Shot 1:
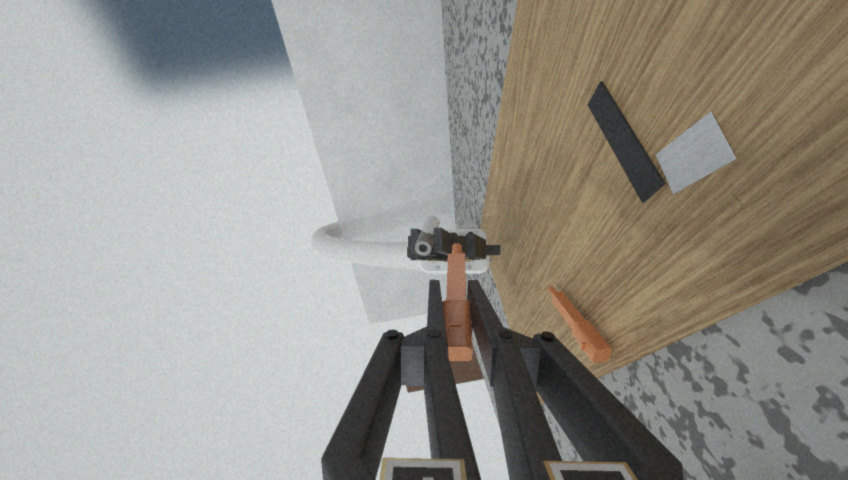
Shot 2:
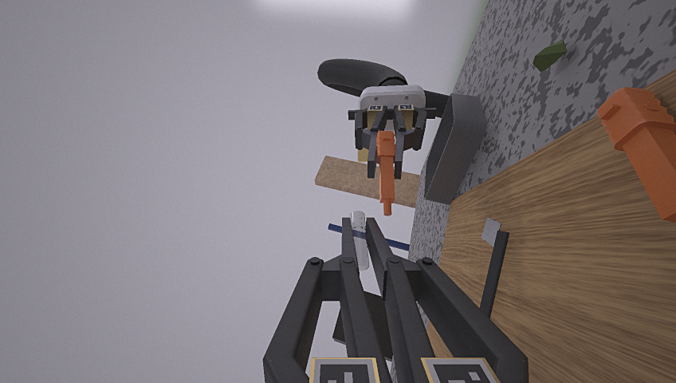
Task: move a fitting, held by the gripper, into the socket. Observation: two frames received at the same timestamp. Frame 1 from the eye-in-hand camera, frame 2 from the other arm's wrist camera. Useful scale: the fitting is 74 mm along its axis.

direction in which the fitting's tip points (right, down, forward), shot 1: [0.10, -0.65, 0.76]
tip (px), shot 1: (456, 246)
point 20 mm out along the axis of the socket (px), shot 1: (416, 265)
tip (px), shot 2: (387, 214)
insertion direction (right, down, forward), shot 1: [0.20, -0.51, 0.84]
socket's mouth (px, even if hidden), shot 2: (356, 214)
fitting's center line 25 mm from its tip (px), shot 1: (456, 275)
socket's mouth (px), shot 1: (422, 248)
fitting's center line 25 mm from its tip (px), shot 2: (386, 184)

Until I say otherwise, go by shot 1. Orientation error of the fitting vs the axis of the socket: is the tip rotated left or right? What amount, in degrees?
7.3 deg left

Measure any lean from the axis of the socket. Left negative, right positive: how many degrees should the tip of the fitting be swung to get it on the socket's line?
7.3°
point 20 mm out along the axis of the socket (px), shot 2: (355, 192)
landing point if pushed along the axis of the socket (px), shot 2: (387, 216)

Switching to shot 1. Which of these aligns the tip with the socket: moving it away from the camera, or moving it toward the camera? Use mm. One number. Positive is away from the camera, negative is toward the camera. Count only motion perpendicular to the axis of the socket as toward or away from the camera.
+9.0

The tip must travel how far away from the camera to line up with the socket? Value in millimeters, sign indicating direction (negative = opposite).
+9.0

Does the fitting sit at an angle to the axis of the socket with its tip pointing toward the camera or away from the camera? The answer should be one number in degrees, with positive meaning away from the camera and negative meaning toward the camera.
-7.8
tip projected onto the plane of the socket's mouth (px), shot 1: (457, 245)
